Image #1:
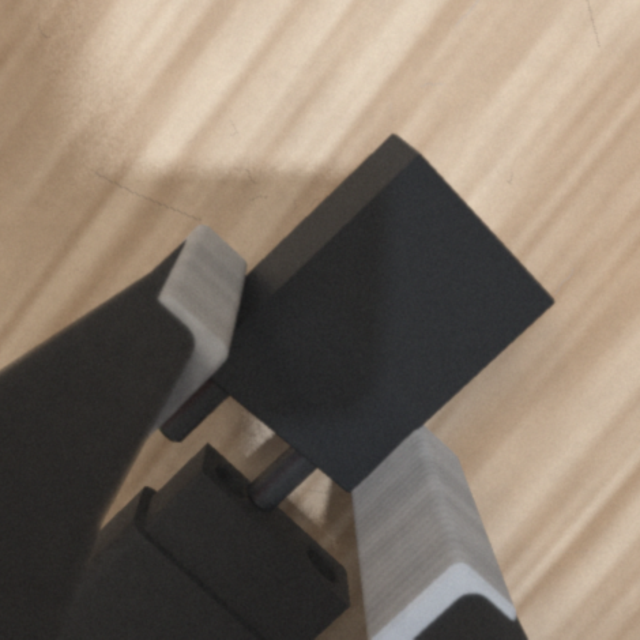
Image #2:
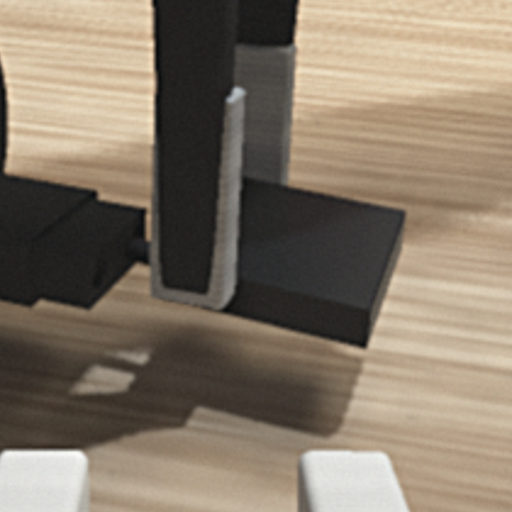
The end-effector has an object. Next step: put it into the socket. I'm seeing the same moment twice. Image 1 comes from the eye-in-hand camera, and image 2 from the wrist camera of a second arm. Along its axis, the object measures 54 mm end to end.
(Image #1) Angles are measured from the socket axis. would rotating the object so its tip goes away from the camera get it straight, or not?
yes

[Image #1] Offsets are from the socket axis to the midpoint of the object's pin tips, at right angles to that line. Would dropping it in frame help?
Yes

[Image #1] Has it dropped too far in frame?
No

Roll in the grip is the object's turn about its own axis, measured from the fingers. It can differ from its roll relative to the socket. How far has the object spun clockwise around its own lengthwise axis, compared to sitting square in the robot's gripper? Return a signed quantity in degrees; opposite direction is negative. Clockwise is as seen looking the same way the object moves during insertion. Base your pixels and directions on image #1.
-17

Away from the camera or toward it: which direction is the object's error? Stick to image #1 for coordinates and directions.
Toward the camera.

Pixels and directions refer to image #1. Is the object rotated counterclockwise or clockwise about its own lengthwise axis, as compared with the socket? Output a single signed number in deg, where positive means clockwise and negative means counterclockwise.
-17
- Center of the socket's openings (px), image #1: (277, 522)
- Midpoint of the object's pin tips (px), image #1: (212, 467)
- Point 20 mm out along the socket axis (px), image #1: (368, 435)
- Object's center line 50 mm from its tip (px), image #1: (454, 238)
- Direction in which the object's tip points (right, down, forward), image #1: [-0.71, 0.69, 0.10]
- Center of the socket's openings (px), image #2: (119, 256)
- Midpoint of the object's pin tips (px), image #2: (146, 221)
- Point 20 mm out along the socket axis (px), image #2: (208, 274)
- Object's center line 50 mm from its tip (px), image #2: (367, 272)
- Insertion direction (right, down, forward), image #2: [-0.94, -0.16, 0.31]
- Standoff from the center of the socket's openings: 0.5 mm
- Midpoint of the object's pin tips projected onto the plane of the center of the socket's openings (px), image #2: (144, 221)
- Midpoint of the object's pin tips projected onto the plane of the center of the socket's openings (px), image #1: (209, 469)
